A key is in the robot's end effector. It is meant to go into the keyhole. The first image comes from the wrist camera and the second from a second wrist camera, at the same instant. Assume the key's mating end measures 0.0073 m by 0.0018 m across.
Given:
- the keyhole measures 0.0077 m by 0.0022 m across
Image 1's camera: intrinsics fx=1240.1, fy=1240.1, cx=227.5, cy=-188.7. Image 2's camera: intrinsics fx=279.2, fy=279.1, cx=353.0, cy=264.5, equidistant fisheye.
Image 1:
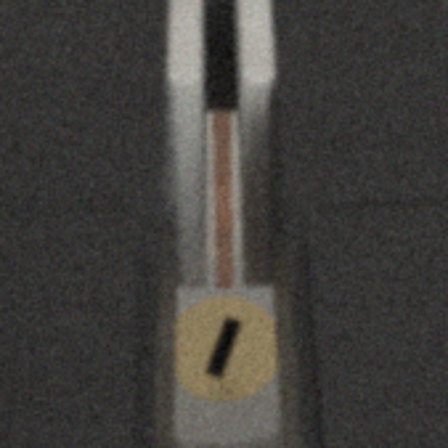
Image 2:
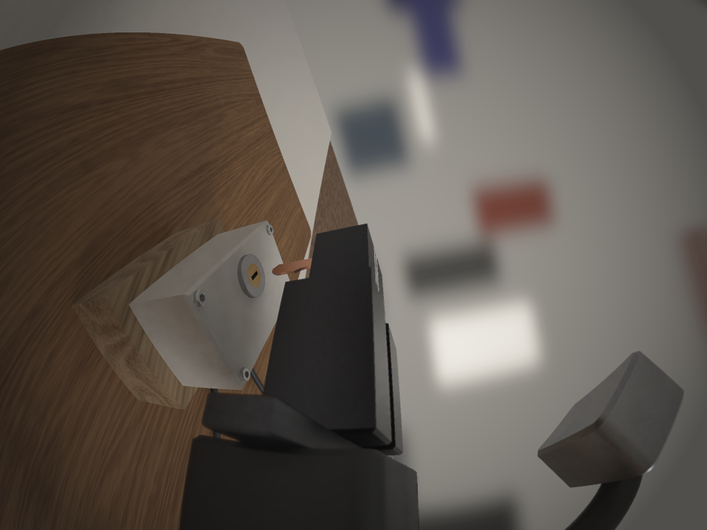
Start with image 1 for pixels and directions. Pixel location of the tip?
(224, 279)

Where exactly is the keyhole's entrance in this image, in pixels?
(223, 346)

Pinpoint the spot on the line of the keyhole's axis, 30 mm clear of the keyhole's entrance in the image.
(220, 168)

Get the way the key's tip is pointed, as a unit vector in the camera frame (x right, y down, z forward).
[0.01, 0.84, 0.55]

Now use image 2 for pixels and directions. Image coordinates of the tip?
(273, 271)

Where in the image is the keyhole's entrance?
(254, 275)

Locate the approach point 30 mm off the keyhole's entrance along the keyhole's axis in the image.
(304, 266)

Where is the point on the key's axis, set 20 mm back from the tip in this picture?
(307, 265)

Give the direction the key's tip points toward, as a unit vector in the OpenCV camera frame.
[-0.97, 0.17, 0.19]

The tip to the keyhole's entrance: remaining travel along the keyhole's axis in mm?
11.5 mm

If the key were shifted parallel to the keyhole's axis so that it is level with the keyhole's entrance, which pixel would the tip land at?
(254, 275)

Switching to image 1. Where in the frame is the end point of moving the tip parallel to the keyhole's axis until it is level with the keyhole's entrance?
(225, 342)

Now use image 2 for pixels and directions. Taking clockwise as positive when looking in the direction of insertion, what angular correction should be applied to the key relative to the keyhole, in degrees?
19°

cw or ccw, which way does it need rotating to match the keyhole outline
cw

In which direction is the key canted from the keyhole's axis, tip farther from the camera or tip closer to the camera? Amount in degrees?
0 degrees

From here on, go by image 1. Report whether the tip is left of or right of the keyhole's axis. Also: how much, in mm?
right, 0.3 mm
